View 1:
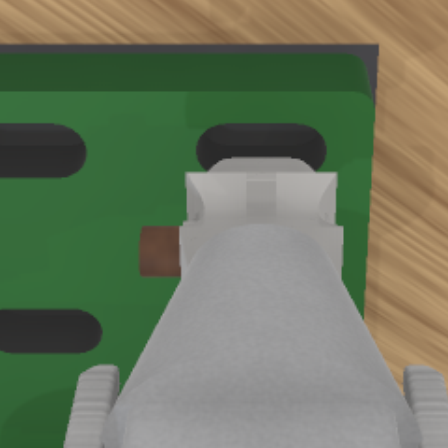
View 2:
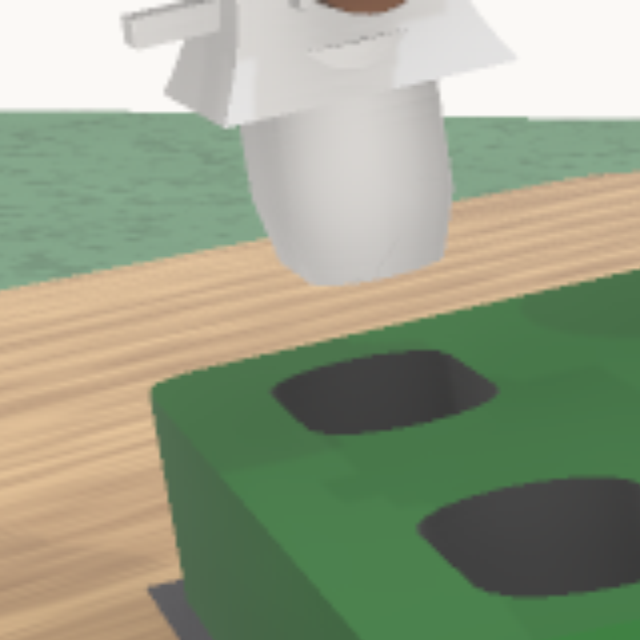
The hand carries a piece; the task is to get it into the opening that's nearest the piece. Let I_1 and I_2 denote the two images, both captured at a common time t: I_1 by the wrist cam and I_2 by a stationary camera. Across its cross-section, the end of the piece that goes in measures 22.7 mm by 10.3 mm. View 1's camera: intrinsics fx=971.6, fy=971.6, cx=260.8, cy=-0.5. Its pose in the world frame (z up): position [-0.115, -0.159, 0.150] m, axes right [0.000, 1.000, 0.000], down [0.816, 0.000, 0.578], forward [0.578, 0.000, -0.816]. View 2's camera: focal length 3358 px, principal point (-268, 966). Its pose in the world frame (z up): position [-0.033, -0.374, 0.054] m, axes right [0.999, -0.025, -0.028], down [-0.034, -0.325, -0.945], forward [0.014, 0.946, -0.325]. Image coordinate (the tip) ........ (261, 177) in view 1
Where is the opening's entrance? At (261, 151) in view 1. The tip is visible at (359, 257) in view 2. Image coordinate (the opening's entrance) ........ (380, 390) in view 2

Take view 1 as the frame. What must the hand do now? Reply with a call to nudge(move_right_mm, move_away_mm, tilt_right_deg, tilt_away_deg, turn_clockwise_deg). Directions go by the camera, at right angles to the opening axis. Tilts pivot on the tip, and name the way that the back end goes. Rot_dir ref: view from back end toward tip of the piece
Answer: nudge(0.0, 0.0, 0, 0, 0)
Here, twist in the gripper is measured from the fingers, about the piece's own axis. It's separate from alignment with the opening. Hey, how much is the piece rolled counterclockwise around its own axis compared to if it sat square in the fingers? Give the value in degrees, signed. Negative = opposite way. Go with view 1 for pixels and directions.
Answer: 0
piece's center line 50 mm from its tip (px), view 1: (261, 396)
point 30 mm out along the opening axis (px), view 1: (261, 255)
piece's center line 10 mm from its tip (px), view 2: (334, 98)
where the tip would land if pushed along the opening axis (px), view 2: (380, 390)
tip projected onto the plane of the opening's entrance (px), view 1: (261, 151)
